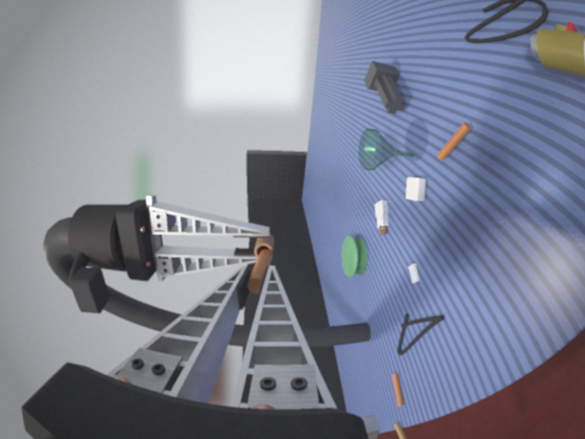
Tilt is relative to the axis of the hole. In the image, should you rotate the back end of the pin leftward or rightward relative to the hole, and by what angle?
Rightward, 3.8°
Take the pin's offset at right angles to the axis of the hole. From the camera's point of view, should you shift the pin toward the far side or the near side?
The near side
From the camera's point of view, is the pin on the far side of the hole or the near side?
The far side
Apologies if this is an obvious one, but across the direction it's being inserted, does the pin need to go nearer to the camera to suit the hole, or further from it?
nearer
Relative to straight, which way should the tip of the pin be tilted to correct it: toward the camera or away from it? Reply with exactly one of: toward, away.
toward
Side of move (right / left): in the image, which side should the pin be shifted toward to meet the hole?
Left
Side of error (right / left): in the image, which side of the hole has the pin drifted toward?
Right
